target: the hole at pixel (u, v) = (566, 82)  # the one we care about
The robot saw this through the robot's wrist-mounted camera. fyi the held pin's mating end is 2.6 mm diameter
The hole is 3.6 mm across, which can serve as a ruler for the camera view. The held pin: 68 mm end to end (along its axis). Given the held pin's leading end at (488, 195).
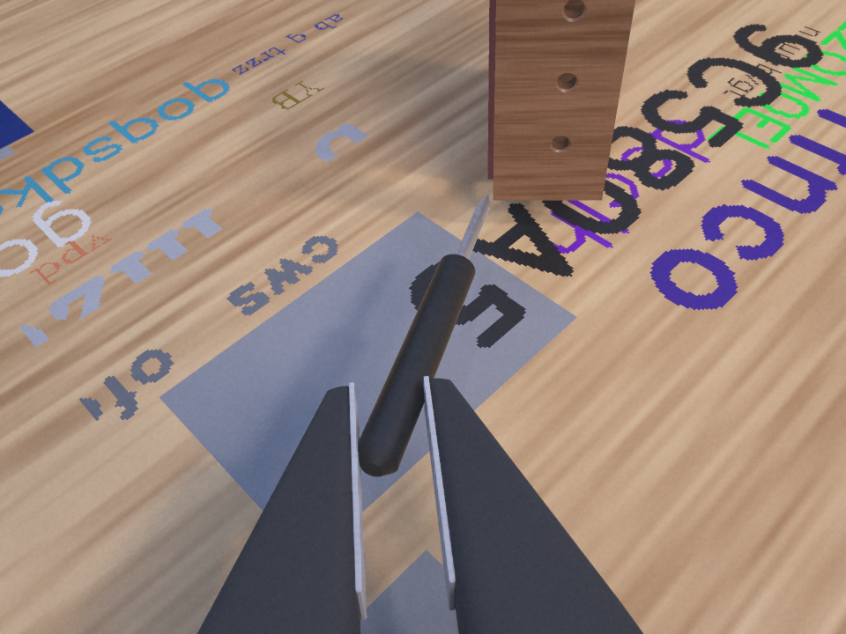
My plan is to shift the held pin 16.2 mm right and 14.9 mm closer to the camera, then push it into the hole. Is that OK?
Not yet. Swing the held pin's back end 13° right and 7° farther from the camera, pivoting on its tip. Then make that move, and guide it straight in.

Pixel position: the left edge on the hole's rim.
(557, 83)

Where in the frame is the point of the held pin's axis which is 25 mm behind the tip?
(454, 275)

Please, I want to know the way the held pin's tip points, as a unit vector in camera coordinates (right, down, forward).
[0.30, -0.68, 0.67]

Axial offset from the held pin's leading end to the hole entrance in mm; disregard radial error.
15.0 mm

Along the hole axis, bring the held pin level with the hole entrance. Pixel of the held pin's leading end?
(488, 148)

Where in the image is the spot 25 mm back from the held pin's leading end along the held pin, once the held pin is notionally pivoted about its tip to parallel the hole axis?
(486, 289)
